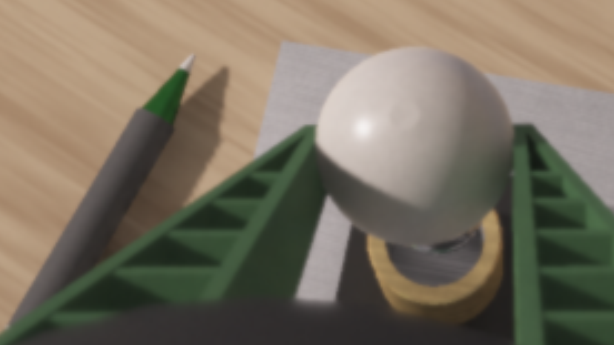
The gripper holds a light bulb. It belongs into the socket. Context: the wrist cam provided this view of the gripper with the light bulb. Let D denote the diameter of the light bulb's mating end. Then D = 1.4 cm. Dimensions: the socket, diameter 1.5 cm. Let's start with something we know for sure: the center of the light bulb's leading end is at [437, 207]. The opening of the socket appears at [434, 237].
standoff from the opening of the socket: 13 mm
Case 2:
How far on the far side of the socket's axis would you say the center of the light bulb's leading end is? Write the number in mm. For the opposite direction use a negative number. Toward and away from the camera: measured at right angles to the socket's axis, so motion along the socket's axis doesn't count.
1
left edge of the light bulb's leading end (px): [391, 217]
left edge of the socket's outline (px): [385, 248]
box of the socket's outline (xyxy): [384, 190, 484, 286]
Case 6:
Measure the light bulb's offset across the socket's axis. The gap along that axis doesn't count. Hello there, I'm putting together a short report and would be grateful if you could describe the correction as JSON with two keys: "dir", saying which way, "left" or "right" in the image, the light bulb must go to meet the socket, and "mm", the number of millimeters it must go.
{"dir": "left", "mm": 1}
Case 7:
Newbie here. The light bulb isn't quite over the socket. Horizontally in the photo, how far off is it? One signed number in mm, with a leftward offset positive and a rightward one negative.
-1 mm
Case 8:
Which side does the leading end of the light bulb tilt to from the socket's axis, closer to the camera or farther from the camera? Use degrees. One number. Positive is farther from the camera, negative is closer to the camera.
1
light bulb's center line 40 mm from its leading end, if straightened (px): [419, 111]
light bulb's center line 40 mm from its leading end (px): [406, 119]
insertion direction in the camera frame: [0.02, 0.33, 0.94]
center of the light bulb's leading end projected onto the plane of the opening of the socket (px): [442, 232]
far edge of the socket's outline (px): [425, 191]
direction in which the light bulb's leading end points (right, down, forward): [0.06, 0.31, 0.95]
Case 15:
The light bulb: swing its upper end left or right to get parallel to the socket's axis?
right
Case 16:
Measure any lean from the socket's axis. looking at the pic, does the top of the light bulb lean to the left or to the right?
left
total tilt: 3°
